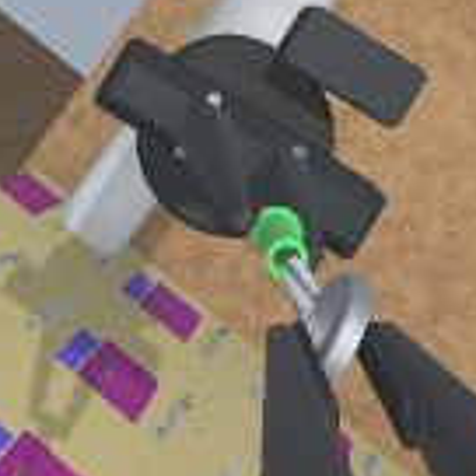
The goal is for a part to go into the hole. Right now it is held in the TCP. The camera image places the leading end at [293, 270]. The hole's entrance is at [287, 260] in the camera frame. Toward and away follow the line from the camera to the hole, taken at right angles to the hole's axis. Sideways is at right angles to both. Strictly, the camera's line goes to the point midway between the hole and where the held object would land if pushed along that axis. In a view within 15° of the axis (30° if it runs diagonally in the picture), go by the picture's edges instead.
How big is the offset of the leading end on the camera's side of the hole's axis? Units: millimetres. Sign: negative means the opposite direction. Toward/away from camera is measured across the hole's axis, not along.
2.9
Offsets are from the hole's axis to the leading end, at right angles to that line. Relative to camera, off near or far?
Near
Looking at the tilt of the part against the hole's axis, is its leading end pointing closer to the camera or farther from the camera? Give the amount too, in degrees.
0 deg
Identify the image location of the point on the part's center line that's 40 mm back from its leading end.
[330, 352]
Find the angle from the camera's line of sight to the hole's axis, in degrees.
16 deg
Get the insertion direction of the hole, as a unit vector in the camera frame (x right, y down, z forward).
[0.00, 0.00, 1.00]
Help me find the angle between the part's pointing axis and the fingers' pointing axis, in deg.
0 deg
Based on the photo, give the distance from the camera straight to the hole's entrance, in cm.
19.1 cm
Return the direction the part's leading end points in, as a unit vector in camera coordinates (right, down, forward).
[-0.01, 0.01, 1.00]
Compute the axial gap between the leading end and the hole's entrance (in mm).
17.2 mm
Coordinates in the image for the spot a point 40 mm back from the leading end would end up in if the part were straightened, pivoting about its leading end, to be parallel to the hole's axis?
[329, 354]
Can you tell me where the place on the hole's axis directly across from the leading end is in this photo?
[298, 286]
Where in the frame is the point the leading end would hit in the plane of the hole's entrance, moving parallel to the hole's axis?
[283, 245]
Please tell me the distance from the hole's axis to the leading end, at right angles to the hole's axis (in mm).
2.9 mm
